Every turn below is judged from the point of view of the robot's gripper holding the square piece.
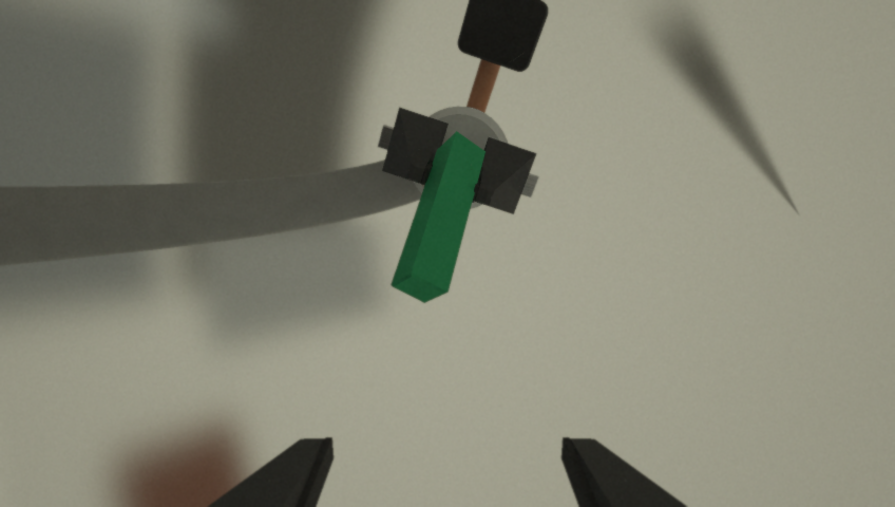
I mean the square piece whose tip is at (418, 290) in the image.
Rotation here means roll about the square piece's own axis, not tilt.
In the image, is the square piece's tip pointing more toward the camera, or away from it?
toward
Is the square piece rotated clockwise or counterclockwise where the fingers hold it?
counterclockwise
